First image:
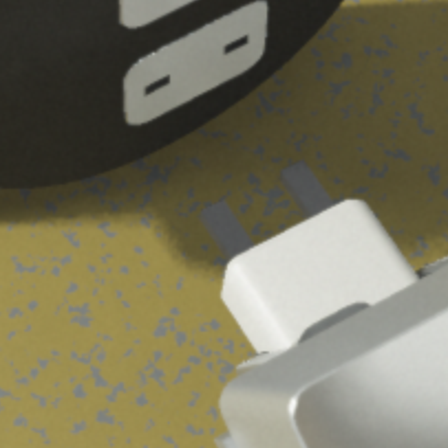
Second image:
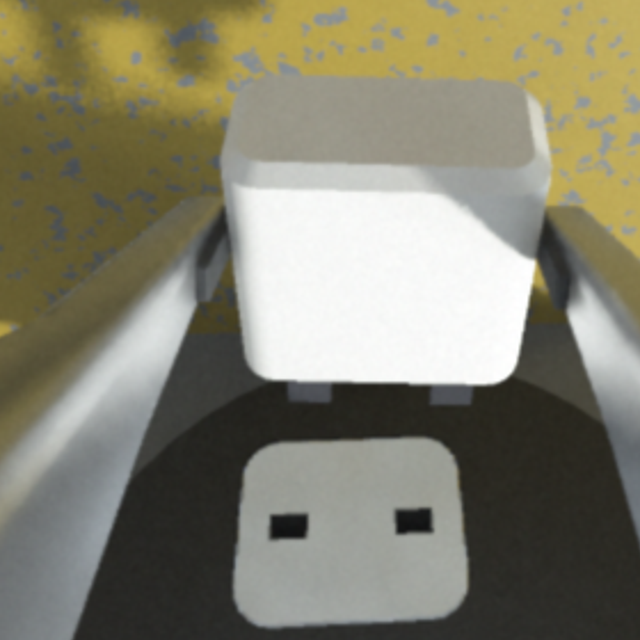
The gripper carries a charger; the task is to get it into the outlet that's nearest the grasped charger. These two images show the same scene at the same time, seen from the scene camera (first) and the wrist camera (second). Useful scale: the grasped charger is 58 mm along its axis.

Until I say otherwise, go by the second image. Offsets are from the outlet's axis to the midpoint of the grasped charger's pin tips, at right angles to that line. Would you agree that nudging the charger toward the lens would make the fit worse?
No

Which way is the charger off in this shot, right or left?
It's off to the right.

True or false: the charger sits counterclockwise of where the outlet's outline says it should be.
False.

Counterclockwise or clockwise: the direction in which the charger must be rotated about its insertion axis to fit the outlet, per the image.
counterclockwise

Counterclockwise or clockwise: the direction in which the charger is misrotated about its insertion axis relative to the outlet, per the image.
clockwise
